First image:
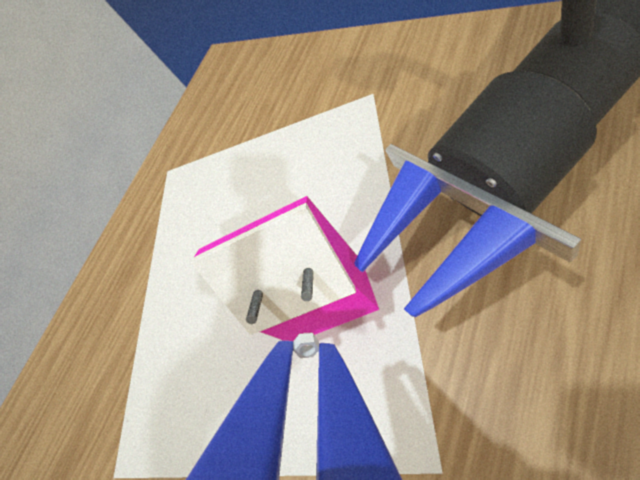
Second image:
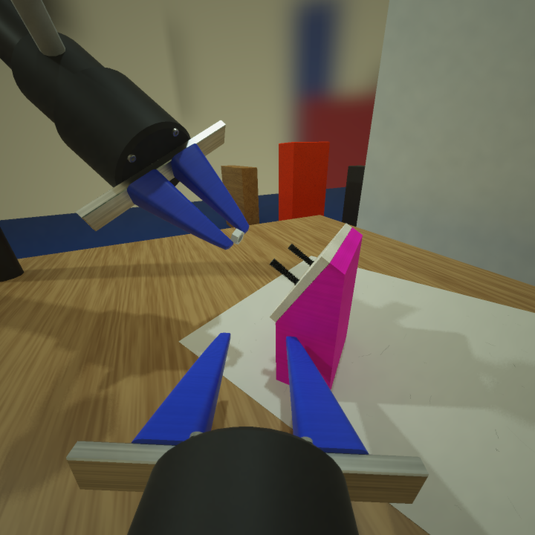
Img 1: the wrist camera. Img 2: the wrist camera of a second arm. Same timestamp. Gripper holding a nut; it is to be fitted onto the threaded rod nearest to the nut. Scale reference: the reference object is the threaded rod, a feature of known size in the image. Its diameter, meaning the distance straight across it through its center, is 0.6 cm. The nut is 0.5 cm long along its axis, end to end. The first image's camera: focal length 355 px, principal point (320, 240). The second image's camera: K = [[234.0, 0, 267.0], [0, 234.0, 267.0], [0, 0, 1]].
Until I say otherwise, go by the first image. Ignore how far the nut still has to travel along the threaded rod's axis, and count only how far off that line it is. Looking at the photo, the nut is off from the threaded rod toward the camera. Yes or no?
No
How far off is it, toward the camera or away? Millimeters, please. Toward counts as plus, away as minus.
-1.9 mm
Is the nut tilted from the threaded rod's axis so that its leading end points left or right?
left
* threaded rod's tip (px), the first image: (306, 297)
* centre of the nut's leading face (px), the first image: (305, 340)
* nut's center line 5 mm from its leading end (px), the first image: (307, 350)
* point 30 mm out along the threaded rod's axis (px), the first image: (303, 341)
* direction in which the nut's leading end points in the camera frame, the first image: [-0.14, -0.54, 0.83]
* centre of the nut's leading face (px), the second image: (240, 238)
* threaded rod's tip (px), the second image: (271, 261)
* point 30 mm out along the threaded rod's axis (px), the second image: (239, 234)
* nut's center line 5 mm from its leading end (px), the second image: (234, 235)
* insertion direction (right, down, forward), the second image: [0.77, 0.63, -0.12]
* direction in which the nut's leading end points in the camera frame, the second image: [0.86, 0.49, -0.12]
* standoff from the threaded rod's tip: 27.9 mm
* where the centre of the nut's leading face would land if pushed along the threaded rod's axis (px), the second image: (270, 263)
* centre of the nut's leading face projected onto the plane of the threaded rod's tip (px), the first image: (308, 300)
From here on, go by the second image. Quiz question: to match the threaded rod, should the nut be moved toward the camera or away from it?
Toward it
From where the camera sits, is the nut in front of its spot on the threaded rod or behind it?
behind
